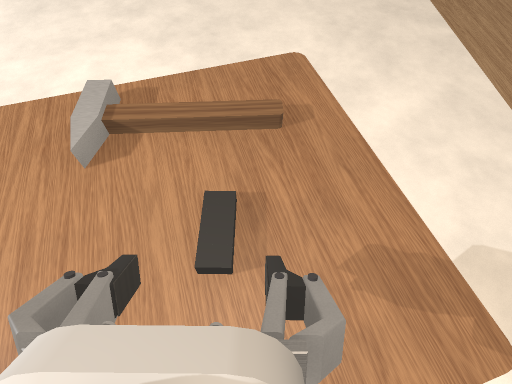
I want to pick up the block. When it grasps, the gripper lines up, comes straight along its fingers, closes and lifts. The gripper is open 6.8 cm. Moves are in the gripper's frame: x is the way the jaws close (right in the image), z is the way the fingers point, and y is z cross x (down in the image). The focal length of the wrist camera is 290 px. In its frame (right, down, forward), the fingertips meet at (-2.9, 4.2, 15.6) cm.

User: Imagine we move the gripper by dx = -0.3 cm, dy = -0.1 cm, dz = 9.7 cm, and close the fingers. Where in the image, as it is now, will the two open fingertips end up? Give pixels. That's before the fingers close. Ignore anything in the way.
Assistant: (179, 208) and (258, 208)

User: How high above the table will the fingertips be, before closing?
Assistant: 1.8 cm

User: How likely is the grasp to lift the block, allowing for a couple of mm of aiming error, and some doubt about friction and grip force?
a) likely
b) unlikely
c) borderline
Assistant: a
